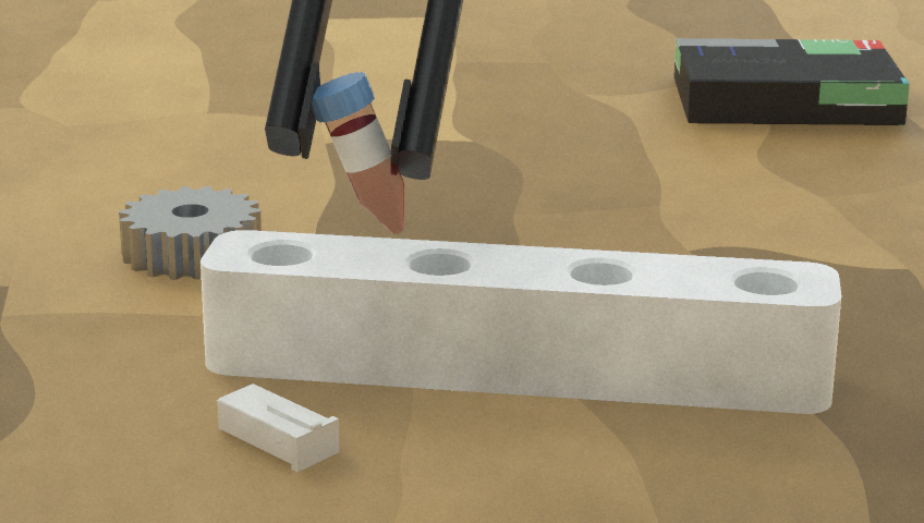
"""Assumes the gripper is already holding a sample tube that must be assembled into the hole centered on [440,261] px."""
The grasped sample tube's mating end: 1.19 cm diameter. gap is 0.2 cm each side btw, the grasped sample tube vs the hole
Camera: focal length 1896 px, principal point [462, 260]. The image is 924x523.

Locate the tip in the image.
[398, 231]
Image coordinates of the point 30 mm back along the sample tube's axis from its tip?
[351, 121]
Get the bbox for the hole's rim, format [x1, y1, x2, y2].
[409, 250, 470, 273]
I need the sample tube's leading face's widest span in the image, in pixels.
12 px
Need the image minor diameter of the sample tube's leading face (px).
4 px
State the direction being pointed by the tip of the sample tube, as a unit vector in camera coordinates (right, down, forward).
[0.36, 0.87, 0.33]
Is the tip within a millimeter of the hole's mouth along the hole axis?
no
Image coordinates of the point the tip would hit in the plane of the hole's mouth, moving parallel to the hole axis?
[398, 289]
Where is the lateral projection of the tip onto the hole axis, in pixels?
[440, 205]
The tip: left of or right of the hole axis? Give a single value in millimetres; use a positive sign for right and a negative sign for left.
-10.4
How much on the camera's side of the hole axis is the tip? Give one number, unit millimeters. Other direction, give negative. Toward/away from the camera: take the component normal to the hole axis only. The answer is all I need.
17.9
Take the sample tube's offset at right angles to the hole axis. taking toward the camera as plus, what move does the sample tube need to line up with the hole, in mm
-17.9 mm
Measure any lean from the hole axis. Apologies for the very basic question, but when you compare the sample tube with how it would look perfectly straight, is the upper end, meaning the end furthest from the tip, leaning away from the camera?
Yes
